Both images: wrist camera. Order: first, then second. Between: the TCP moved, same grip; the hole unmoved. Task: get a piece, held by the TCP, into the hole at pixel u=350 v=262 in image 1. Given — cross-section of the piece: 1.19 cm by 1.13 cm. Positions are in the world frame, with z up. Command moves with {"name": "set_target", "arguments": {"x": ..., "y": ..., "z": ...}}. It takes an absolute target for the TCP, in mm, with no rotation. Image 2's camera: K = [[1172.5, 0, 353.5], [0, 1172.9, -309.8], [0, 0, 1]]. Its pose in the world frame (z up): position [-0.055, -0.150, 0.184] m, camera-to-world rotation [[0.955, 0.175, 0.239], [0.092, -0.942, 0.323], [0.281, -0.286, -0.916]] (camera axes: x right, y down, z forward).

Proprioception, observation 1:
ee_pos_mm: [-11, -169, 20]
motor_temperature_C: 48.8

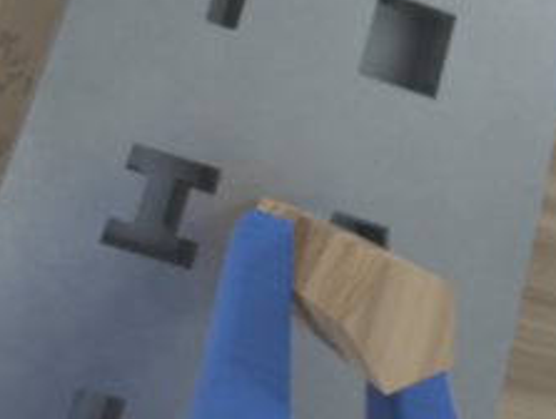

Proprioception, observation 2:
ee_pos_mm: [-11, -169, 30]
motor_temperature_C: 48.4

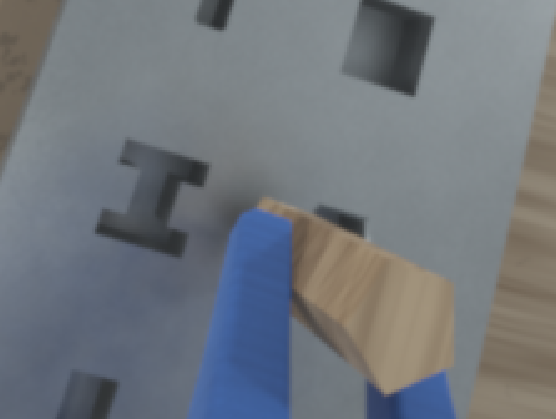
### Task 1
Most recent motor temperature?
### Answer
48.4 C
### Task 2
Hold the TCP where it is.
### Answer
{"name": "set_target", "arguments": {"x": -11, "y": -169, "z": 30}}
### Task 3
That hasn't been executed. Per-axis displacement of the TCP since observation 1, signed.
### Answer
[0, 0, 10]
